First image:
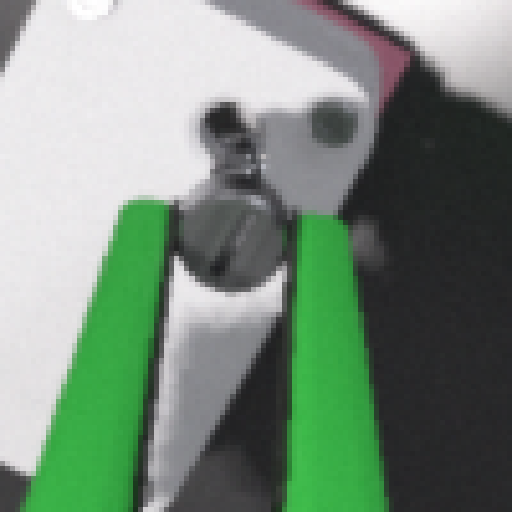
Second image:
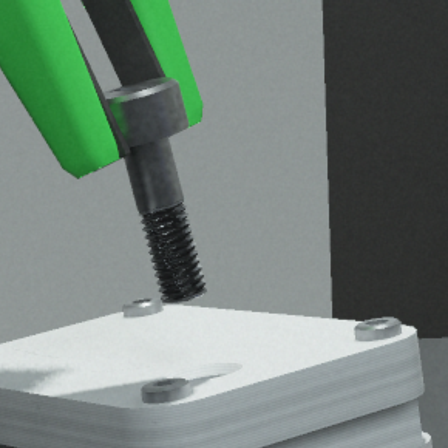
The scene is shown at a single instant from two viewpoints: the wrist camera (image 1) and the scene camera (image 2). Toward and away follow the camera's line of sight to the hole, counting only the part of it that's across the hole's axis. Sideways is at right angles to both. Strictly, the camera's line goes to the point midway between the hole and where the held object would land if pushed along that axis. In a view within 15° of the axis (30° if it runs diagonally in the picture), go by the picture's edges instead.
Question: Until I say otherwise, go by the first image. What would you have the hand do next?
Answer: Tilt the held bolt's rear end 6° left, pivoting on its tip. Shift the held bolt 2.2 mm left and 1.5 mm away from the camera. Then push it straight in.

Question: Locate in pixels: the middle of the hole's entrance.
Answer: (226, 134)

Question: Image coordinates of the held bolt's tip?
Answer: (239, 155)

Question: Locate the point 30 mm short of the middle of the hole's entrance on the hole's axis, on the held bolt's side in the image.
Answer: (192, 216)

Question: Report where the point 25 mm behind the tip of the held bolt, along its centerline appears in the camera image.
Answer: (231, 241)

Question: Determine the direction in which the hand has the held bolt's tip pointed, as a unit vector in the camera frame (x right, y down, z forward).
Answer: [0.02, -0.30, 0.95]

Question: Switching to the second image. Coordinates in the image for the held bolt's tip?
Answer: (184, 297)

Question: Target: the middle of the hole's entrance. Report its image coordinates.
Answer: (203, 372)

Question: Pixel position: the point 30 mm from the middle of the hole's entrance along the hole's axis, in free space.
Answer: (164, 130)

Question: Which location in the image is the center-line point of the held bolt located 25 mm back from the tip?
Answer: (132, 96)

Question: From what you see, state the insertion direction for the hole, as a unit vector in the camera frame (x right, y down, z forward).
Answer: [0.16, 0.95, 0.27]

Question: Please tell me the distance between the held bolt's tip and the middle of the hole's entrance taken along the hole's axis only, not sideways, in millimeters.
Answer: 10.0 mm

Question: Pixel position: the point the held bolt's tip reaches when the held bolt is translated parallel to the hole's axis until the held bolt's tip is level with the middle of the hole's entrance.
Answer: (197, 377)

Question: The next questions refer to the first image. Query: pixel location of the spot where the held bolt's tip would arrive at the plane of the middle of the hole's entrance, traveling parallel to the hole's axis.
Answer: (248, 130)

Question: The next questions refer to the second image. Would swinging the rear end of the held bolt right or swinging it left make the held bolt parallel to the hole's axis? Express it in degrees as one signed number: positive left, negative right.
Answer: -5

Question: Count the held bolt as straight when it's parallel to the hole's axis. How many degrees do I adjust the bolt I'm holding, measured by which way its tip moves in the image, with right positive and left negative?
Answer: -5°

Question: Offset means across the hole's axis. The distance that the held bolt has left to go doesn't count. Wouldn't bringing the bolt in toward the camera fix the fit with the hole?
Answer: No

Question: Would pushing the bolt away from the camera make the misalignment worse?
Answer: No
